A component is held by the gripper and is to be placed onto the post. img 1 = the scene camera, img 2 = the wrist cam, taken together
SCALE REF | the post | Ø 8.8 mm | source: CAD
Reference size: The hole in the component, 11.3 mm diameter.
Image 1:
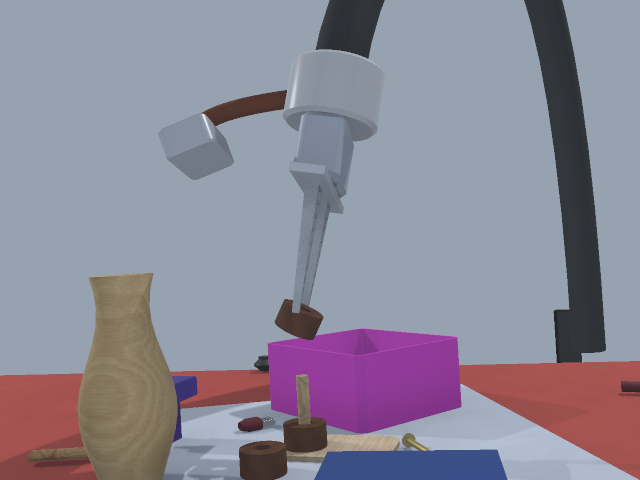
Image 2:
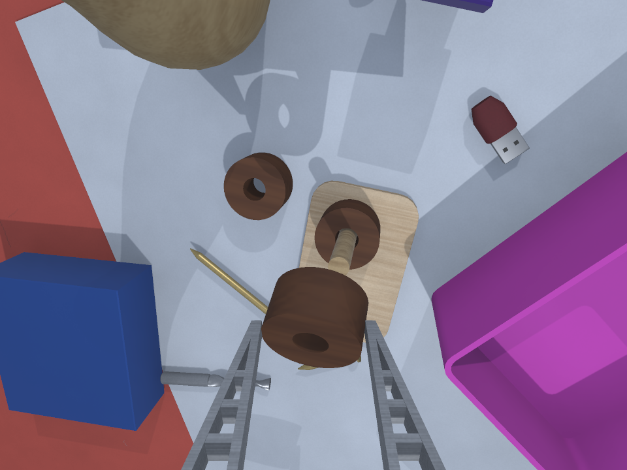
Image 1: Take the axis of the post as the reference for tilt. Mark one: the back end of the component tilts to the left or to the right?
right
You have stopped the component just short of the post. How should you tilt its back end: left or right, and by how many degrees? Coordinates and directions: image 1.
Left, 26.5°
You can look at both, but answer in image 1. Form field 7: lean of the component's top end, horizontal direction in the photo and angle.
Right, 26.5°
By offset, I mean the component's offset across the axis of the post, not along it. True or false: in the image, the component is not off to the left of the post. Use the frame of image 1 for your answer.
False
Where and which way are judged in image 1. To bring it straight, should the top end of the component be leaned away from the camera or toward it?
Lean it 8.5 degrees away from the camera.
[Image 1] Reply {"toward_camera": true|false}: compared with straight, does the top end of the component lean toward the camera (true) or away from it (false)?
{"toward_camera": true}
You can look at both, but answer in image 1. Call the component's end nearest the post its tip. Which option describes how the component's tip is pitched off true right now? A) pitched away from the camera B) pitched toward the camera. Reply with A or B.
A
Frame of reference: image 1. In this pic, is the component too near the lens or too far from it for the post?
Too near
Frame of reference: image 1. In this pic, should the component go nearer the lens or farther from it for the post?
Farther
